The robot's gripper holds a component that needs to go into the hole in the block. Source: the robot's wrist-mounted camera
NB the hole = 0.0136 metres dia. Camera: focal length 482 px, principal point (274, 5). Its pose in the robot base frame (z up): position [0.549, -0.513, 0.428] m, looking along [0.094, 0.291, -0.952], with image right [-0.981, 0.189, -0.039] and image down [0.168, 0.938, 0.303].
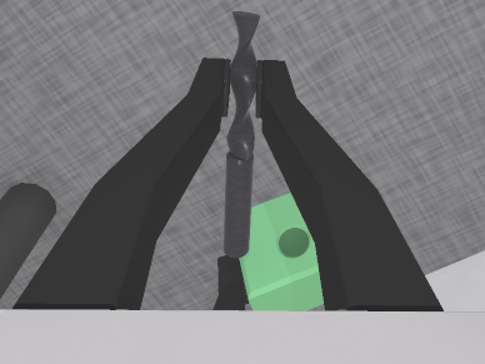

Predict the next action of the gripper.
Swing the component's rear end 19° left and 11° toward the camera, pivoting on its leading end. Shift the component 24.2 mm right. Then slide it straight in.

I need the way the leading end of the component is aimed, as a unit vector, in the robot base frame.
[0.24, 0.97, 0.01]

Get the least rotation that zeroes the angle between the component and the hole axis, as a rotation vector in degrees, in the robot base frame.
[-16, 4, 14]

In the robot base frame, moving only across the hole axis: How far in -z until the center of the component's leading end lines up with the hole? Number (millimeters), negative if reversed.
+8.0
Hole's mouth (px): (293, 240)
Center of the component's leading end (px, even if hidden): (236, 249)
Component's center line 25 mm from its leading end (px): (238, 200)
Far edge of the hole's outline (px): (287, 227)
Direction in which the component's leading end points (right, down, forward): [-0.06, 0.95, 0.29]
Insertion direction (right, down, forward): [0.19, 0.82, 0.54]
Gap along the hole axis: 12.3 mm
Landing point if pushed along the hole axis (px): (242, 265)
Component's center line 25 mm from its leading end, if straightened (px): (221, 214)
